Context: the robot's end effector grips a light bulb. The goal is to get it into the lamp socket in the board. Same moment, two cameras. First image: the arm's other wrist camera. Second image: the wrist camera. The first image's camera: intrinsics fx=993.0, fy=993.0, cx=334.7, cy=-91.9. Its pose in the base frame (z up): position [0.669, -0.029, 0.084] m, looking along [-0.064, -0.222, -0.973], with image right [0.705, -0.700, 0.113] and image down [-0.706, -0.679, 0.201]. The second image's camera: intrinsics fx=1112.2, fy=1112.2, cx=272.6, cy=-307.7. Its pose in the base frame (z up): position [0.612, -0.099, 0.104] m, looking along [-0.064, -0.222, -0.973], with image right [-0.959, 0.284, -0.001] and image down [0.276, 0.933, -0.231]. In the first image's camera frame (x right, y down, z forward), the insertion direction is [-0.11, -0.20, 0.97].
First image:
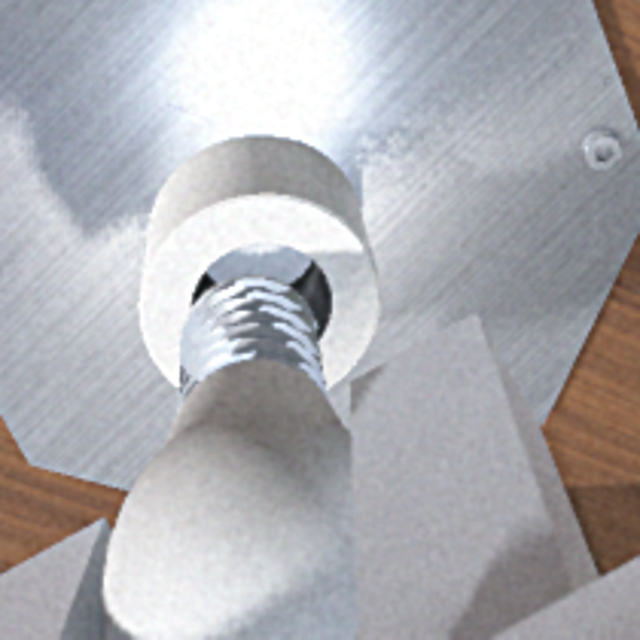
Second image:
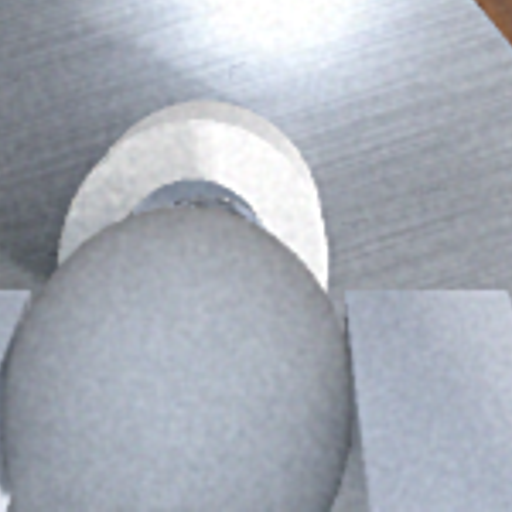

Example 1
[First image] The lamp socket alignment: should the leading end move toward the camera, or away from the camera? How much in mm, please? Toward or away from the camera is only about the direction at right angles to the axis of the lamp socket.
0.7 mm toward
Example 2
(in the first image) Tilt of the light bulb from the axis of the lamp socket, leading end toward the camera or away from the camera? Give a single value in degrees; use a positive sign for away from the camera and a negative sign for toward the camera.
0
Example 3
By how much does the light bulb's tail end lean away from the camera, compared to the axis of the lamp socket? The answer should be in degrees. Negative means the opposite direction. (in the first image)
0
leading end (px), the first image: (249,333)
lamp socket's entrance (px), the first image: (261,307)
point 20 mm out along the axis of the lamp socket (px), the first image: (271,446)
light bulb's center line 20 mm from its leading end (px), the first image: (257,484)
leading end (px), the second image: (207,274)
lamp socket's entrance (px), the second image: (192,264)
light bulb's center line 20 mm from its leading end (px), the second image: (190,350)
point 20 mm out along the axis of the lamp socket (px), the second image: (173,335)
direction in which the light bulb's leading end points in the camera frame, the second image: [0.01, 0.23, 0.97]
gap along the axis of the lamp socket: 3.2 mm
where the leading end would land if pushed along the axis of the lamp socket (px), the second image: (209,264)
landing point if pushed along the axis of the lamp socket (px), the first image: (248,314)
